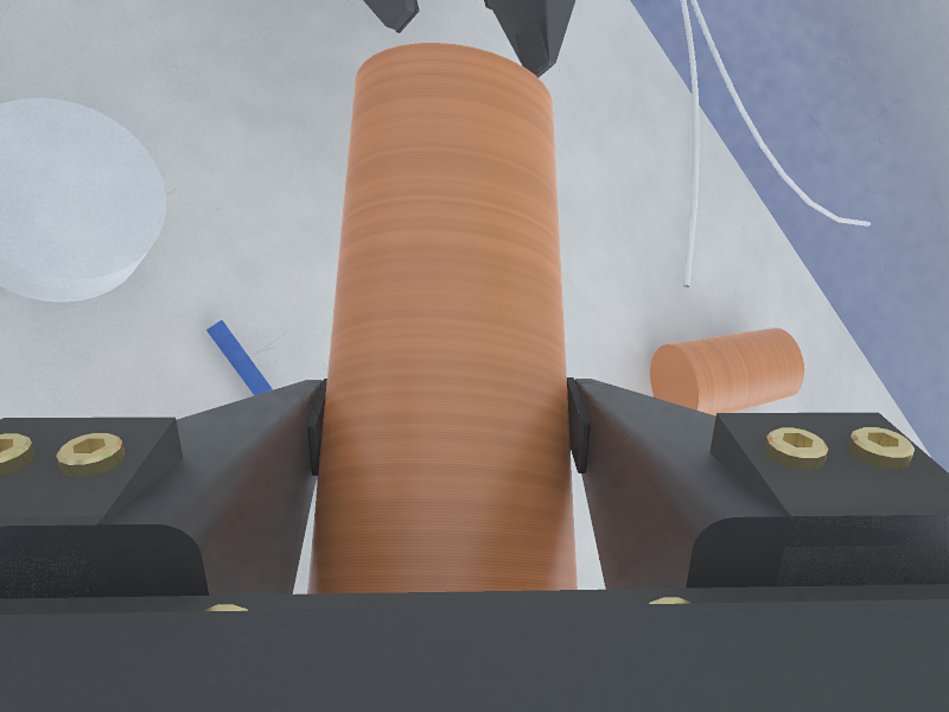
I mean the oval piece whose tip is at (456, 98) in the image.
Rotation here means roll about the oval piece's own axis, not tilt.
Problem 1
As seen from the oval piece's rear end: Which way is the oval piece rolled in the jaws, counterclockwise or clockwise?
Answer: clockwise

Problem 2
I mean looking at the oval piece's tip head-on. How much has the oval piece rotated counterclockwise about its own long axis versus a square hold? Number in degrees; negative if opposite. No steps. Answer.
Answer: 14

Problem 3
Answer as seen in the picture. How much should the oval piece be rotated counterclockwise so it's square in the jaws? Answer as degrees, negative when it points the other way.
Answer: 14

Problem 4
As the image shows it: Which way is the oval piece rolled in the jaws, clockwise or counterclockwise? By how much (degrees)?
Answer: clockwise, 14°
